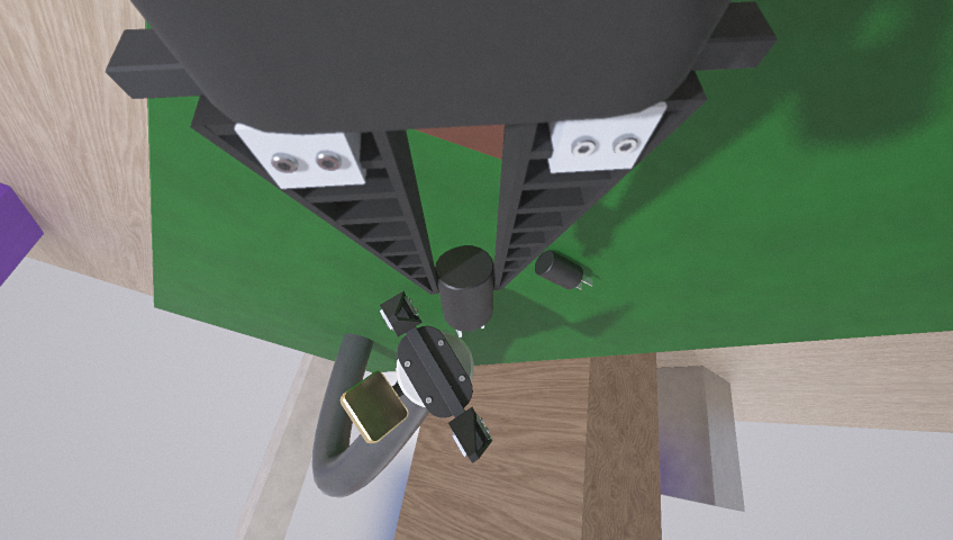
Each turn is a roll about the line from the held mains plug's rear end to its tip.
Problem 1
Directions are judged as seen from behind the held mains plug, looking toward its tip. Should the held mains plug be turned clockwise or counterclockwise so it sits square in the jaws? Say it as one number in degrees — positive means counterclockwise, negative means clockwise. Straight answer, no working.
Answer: -19
